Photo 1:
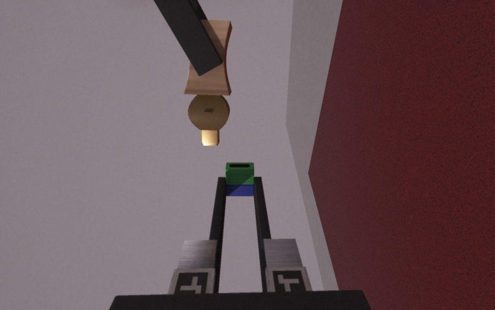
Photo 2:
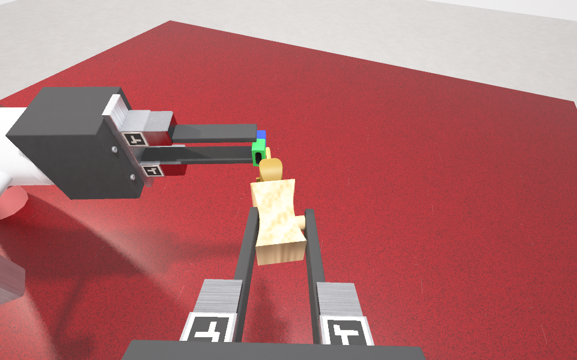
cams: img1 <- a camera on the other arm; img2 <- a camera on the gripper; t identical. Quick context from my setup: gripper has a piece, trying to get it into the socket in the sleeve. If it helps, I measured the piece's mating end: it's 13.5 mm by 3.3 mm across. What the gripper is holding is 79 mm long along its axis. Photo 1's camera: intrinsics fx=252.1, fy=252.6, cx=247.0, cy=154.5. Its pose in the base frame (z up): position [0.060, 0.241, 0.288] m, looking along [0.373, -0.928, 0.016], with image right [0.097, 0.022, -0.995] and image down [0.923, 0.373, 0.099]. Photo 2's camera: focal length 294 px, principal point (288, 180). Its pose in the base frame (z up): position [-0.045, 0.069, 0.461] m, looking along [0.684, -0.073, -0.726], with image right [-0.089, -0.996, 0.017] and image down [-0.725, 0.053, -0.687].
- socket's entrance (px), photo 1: (239, 165)
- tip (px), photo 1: (210, 144)
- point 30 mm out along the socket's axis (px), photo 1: (239, 126)
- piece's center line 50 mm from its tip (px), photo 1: (209, 72)
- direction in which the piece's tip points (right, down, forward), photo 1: [-0.03, 0.95, 0.32]
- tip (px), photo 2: (267, 152)
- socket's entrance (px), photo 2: (258, 158)
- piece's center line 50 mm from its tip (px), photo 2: (275, 210)
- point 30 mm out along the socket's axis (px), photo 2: (256, 188)
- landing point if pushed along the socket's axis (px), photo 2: (268, 140)
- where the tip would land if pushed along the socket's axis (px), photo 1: (211, 160)
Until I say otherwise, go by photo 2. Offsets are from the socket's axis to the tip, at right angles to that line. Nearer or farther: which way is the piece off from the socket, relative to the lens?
Nearer
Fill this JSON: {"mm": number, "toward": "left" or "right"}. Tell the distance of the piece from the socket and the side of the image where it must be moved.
{"mm": 6.7, "toward": "left"}
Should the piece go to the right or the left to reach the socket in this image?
The left
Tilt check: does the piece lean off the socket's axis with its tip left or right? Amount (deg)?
left, 8°
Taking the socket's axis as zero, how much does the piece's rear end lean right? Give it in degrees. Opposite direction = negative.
8
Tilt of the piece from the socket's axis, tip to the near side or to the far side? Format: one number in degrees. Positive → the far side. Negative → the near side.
-1
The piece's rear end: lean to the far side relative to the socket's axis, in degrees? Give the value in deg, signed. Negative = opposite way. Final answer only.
1
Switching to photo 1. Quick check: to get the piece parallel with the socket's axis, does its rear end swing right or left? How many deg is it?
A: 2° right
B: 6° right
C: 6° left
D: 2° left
D
